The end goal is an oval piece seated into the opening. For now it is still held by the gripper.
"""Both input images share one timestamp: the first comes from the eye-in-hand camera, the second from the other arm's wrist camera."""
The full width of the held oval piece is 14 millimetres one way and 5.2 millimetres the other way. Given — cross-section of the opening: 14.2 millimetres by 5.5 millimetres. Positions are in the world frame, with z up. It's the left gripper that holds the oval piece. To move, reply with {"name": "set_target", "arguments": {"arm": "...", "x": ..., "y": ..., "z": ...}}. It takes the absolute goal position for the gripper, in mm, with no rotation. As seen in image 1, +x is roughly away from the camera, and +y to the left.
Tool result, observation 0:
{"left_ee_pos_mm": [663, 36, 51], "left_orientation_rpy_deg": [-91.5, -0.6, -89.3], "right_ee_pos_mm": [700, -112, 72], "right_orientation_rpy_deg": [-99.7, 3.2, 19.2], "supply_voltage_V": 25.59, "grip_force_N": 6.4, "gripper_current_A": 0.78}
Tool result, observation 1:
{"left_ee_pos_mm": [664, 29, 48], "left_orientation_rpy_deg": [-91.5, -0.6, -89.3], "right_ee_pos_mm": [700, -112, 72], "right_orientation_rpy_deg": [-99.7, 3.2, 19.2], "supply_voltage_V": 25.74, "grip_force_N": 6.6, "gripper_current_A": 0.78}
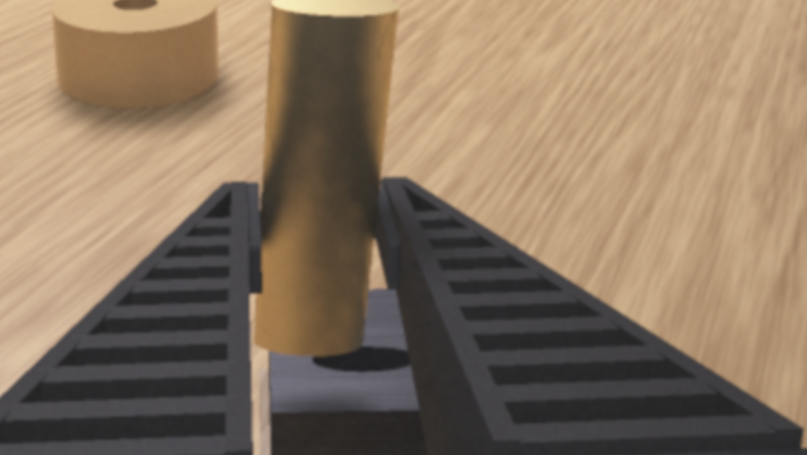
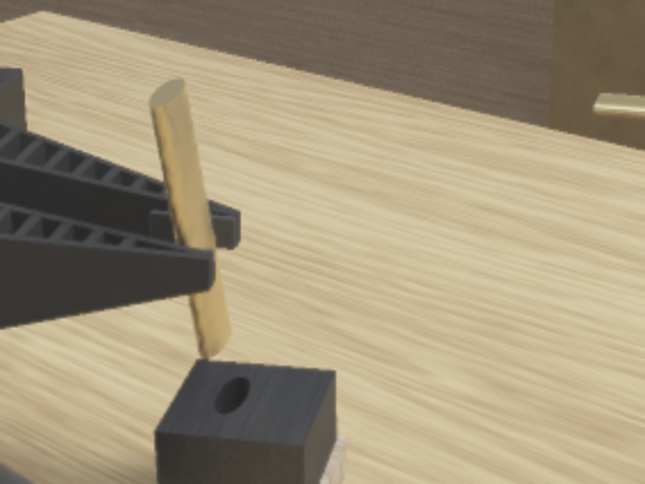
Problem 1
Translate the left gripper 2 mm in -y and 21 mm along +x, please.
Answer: {"name": "set_target", "arguments": {"arm": "left", "x": 685, "y": 27, "z": 48}}
